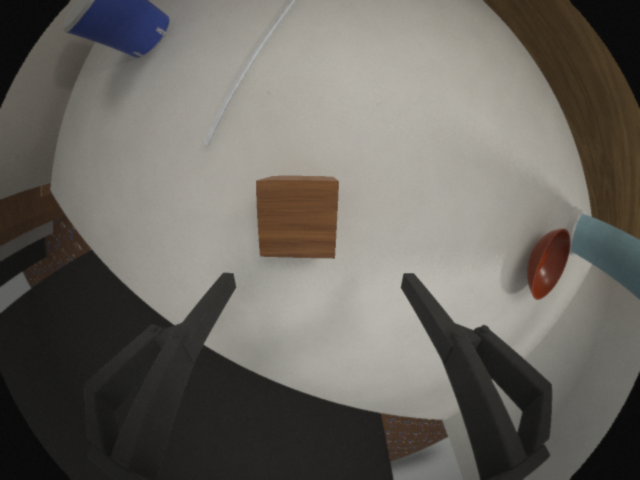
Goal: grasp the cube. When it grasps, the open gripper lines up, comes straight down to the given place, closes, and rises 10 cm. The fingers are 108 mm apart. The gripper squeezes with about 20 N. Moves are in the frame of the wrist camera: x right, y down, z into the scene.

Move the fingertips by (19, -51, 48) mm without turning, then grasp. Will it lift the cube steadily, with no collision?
No
